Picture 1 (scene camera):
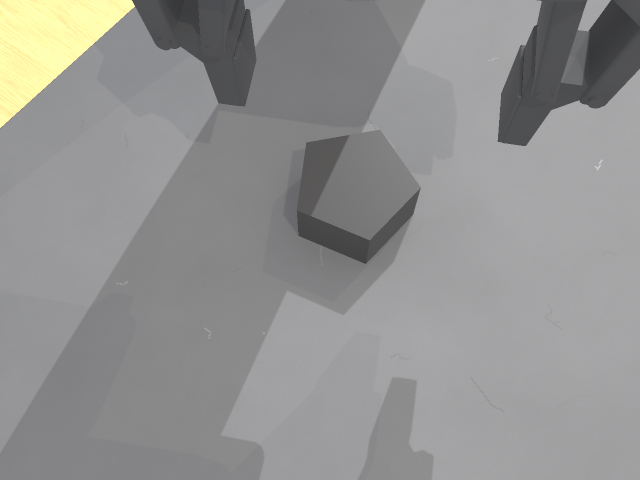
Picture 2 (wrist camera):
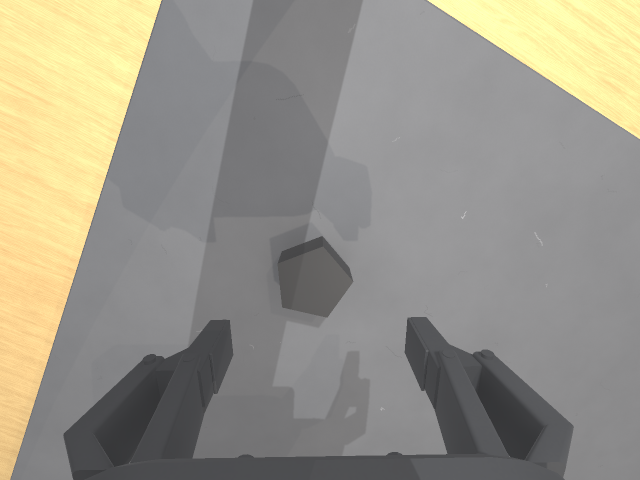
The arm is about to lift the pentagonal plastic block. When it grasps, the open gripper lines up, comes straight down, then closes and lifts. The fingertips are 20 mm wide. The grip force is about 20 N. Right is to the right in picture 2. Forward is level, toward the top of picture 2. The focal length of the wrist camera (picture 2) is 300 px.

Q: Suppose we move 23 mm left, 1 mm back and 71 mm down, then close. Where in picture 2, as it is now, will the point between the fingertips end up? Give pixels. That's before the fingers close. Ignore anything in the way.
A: (286, 280)

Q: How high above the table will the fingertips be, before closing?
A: 17 mm

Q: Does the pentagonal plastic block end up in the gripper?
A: No.

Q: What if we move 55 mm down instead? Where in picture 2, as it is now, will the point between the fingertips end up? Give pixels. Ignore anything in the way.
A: (318, 288)
